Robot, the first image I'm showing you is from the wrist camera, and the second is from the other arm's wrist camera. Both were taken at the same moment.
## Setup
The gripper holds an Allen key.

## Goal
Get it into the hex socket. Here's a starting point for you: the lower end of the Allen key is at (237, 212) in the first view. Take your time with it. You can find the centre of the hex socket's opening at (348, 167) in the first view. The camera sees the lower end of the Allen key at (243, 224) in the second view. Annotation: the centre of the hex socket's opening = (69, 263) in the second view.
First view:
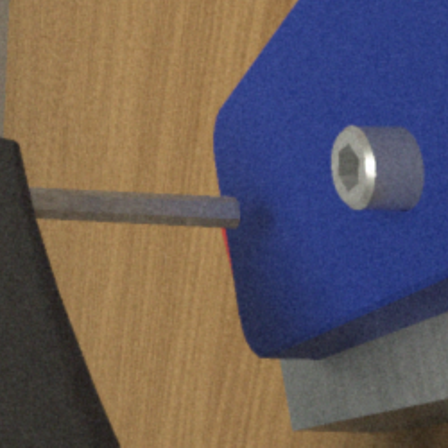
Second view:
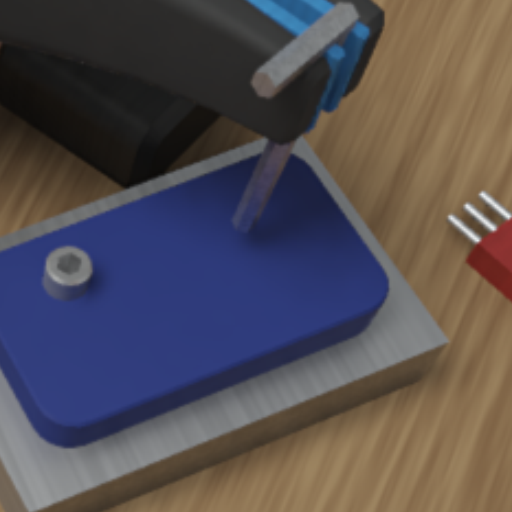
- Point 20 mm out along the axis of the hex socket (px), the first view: (83, 162)
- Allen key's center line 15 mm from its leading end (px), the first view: (90, 205)
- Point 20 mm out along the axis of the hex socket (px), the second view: (92, 160)
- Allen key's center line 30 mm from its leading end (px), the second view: (320, 58)
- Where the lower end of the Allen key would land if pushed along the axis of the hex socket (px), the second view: (242, 225)
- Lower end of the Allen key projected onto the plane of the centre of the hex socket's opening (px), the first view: (239, 212)
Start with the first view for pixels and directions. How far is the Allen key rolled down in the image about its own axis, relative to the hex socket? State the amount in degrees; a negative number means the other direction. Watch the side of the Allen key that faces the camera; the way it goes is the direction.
-20
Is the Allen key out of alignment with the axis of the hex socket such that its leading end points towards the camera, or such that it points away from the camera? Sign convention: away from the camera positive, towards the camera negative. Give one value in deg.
-1
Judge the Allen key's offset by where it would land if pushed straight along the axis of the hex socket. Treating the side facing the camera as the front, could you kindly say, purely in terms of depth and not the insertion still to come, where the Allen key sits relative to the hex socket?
Behind it
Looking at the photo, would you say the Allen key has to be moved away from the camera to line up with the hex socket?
No
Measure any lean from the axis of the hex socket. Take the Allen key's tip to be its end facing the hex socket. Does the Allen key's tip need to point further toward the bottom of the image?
No
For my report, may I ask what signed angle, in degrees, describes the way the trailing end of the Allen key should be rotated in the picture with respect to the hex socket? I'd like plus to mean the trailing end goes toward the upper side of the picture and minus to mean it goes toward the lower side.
-2°
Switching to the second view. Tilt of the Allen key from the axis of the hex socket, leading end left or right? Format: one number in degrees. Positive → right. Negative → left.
-2
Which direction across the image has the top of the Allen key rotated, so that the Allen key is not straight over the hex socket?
Right
